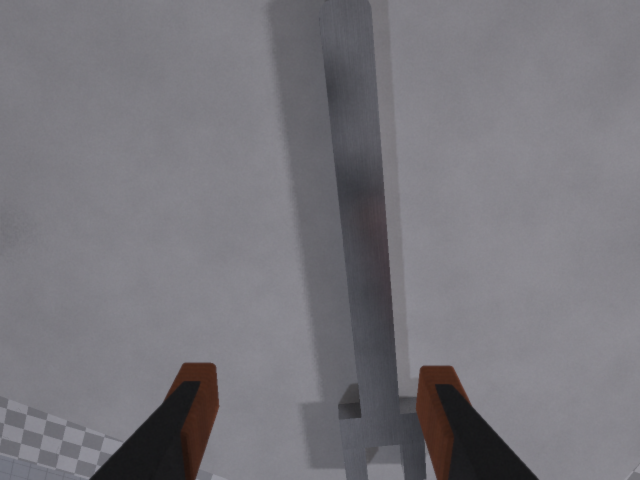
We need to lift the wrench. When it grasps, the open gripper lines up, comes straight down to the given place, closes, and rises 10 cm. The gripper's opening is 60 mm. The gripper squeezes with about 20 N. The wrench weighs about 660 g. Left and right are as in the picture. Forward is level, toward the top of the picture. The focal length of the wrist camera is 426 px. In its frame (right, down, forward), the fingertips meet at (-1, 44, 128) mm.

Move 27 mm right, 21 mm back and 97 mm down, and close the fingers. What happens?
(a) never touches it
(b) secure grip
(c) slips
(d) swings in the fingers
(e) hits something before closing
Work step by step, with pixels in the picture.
Open fingertips: (314, 301) and (427, 303)
Their height above the table: 7 mm
Way in: clear.
The fingers overlap it by 6 mm from their tips.
Width at the pads: 23 mm
Once gripped, the pads press on it about 5° from head-on.
Weight: about 660 g
Center of mass: (370, 302), 0 mm horizontally from the middle of where it's gripped
The pads can hold that.
Answer: b

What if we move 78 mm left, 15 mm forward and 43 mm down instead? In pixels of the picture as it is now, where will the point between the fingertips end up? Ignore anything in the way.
(116, 282)

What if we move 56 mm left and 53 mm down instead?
(185, 305)

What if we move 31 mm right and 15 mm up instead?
(433, 424)

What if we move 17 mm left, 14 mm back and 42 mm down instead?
(277, 349)
